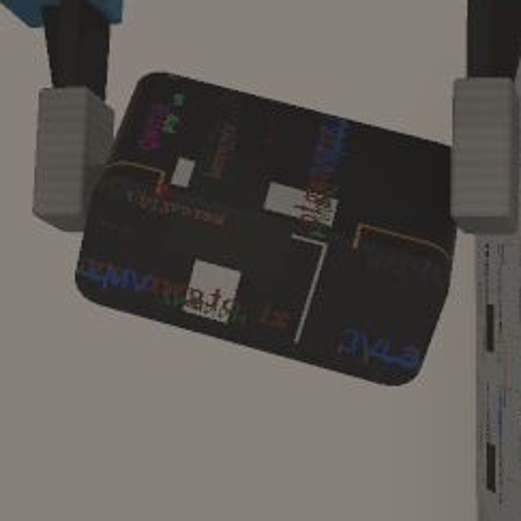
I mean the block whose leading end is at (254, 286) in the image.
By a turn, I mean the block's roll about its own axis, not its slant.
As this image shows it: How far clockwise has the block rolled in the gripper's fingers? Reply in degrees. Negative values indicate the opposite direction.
+18.9
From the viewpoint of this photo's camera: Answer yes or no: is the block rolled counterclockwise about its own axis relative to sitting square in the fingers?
No
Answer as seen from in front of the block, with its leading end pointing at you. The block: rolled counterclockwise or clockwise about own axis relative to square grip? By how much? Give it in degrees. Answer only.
18.9° clockwise
